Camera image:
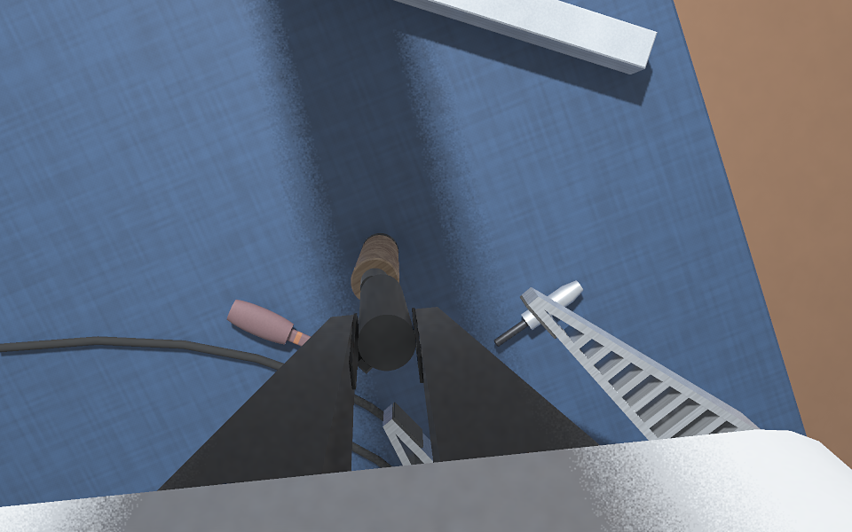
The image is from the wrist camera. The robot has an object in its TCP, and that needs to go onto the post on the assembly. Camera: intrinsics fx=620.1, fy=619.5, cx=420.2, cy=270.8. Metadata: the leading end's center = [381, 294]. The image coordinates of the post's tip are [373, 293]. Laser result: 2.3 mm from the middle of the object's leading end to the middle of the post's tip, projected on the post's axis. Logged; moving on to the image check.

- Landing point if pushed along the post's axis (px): [381, 293]

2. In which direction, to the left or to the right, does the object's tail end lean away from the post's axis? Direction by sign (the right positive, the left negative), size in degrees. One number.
2

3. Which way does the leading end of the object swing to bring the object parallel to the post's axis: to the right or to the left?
Right
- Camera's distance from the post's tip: 19.5 cm
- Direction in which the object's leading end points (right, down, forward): [-0.08, -0.16, 0.98]

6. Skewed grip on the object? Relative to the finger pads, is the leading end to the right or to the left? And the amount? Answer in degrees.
2° left
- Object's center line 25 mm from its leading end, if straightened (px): [379, 313]
